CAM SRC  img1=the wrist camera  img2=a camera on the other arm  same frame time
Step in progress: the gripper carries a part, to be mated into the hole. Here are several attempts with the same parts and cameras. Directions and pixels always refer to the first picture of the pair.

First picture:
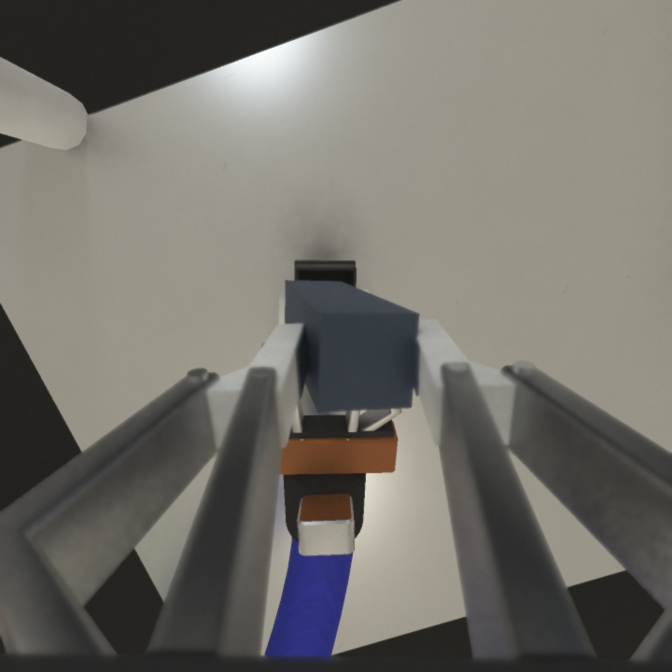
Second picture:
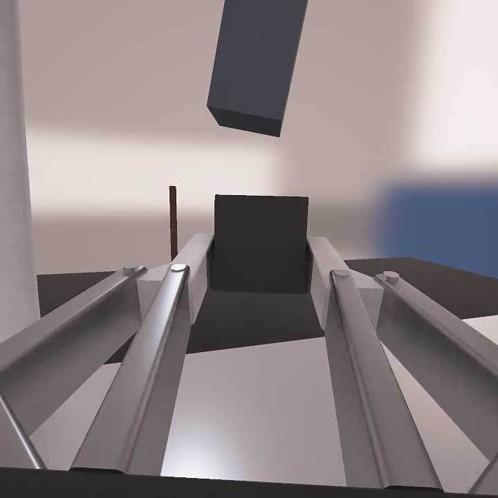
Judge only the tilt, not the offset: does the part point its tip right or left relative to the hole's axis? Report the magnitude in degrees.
left, 10°
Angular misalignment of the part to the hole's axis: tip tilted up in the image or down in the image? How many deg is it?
down, 2°
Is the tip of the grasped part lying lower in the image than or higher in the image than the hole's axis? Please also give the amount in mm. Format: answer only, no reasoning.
lower, 1 mm
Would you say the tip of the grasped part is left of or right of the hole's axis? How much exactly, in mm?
left, 7 mm

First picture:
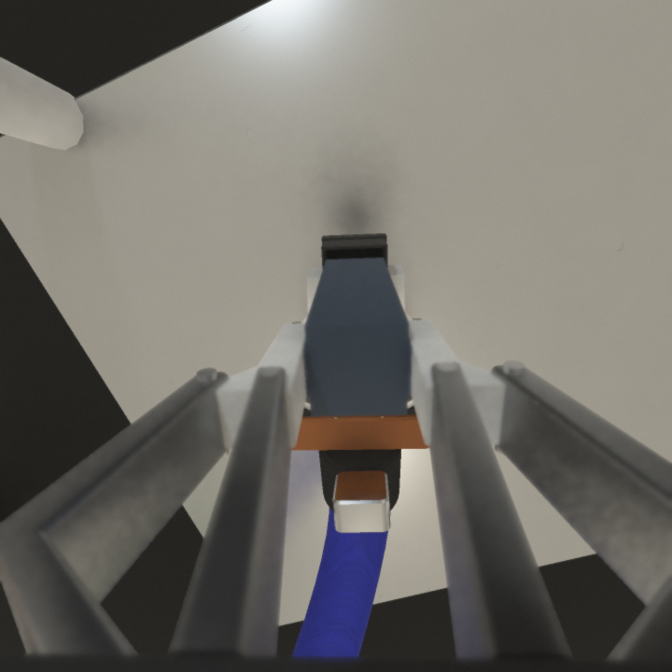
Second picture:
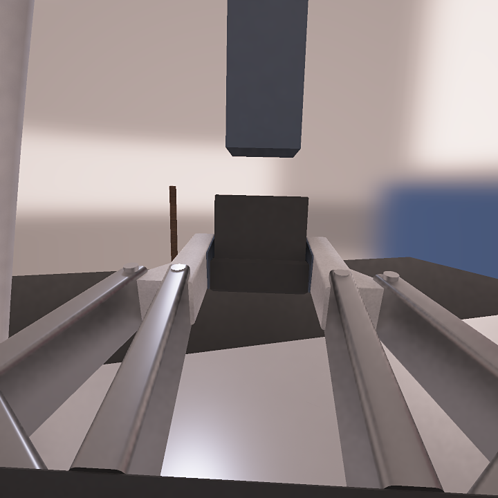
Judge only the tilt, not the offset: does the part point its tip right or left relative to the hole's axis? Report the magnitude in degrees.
0°
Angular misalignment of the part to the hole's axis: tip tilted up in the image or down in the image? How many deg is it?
0°
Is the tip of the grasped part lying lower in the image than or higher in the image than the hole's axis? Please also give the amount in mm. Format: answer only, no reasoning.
0 mm
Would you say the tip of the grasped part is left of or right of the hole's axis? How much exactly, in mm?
0 mm

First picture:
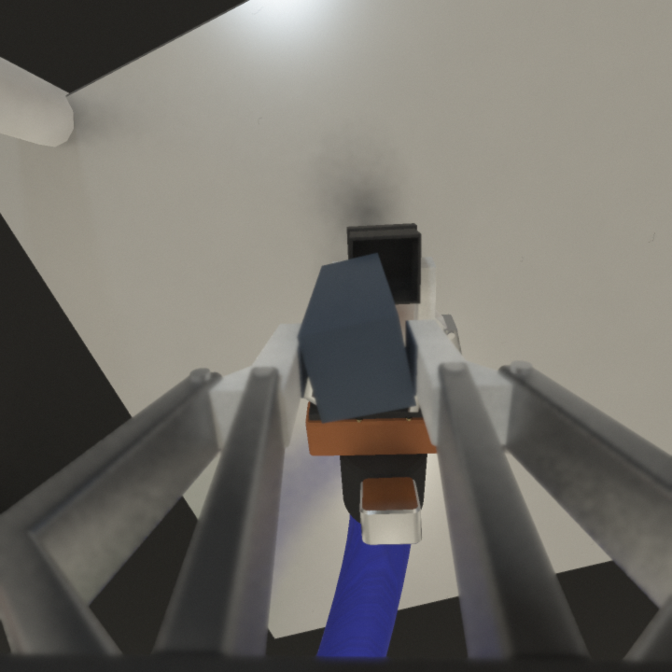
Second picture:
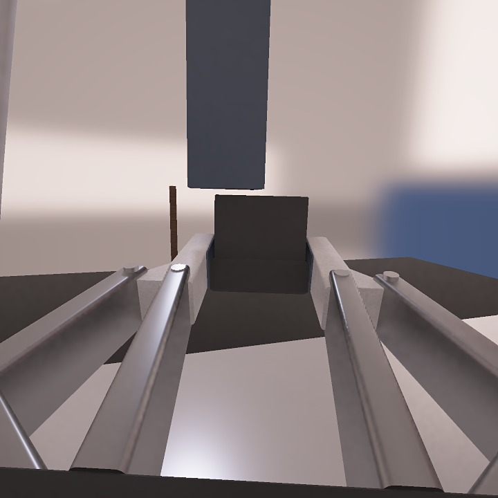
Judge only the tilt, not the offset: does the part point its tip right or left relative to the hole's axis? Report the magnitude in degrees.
0°
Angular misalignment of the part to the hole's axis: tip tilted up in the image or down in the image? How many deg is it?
0°
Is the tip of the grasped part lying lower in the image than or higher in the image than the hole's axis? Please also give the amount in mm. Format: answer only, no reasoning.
lower, 7 mm
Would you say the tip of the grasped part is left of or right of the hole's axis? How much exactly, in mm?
left, 15 mm

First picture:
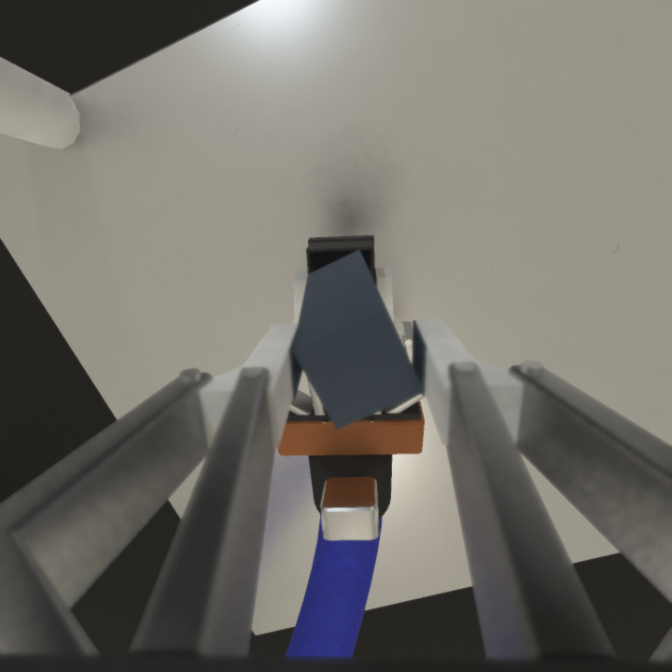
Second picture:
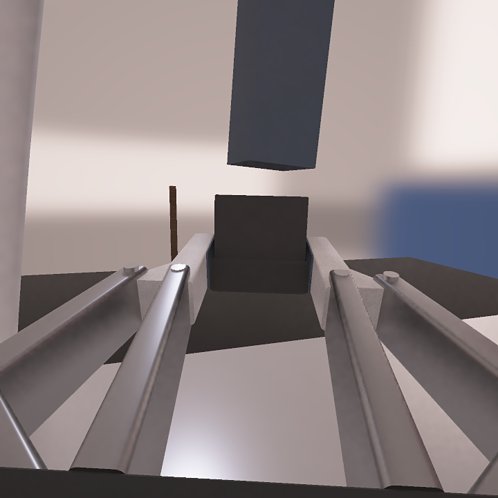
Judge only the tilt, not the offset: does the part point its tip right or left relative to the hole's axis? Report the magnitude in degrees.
left, 3°
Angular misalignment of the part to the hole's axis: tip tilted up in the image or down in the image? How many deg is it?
0°
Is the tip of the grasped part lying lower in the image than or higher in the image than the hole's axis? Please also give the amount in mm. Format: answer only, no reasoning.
0 mm
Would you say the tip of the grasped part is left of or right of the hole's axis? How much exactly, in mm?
right, 3 mm

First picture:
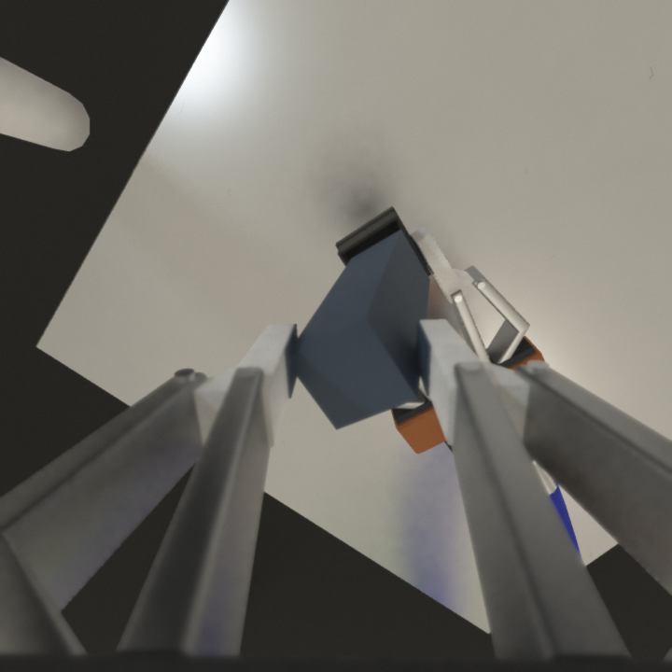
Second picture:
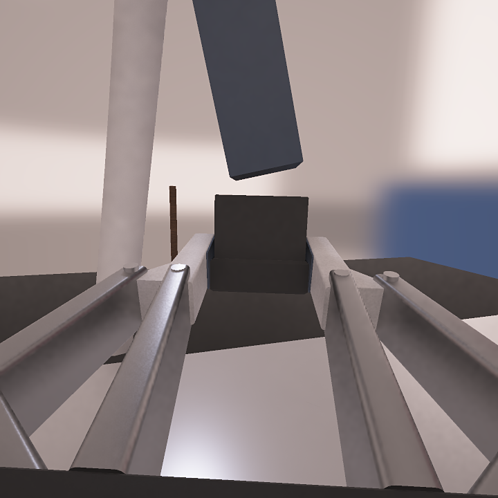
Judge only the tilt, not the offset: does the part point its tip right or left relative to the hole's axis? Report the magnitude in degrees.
right, 11°
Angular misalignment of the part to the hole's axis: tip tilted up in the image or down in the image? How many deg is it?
up, 7°
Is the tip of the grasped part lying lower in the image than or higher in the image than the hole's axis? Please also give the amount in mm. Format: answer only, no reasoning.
0 mm
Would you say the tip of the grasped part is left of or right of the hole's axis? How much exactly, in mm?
right, 2 mm

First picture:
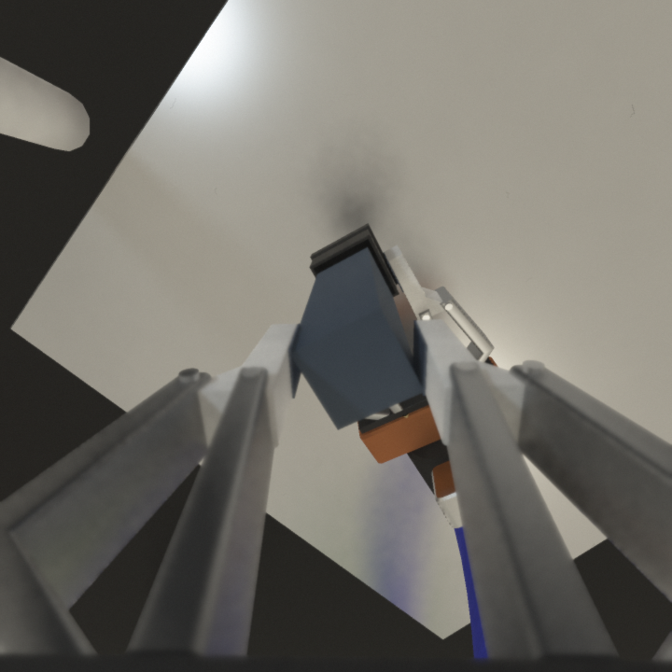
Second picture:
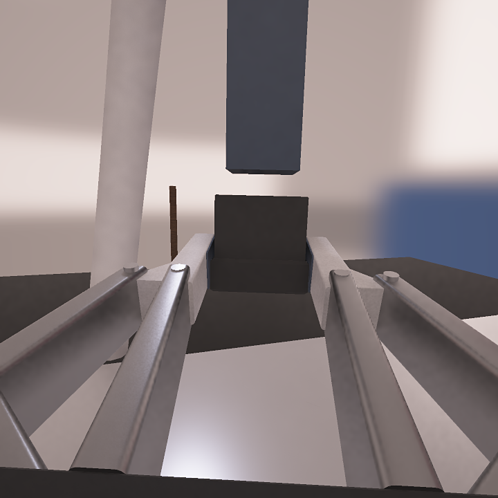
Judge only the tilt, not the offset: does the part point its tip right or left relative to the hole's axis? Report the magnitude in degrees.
0°
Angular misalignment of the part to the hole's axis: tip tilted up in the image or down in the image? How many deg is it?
0°
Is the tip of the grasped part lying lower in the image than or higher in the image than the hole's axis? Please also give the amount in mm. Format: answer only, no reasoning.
0 mm
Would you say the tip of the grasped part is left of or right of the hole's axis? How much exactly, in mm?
0 mm
